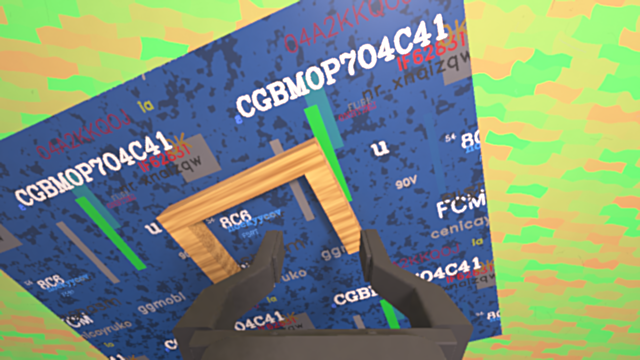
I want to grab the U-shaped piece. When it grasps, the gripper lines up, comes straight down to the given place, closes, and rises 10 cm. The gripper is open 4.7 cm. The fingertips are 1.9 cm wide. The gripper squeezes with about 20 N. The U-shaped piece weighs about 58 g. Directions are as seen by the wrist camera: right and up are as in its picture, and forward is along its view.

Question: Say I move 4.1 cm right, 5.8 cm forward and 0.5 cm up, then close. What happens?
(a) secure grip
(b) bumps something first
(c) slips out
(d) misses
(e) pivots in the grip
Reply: b

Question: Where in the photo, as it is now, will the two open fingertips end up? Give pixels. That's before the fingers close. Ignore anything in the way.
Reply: [341, 220] and [396, 219]
